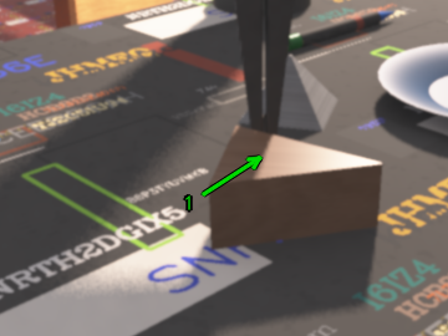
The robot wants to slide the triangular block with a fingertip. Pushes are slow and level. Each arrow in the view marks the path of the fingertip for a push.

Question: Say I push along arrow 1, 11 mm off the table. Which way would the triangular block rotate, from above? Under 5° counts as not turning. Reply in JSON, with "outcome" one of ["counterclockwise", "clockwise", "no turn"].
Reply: {"outcome": "clockwise"}
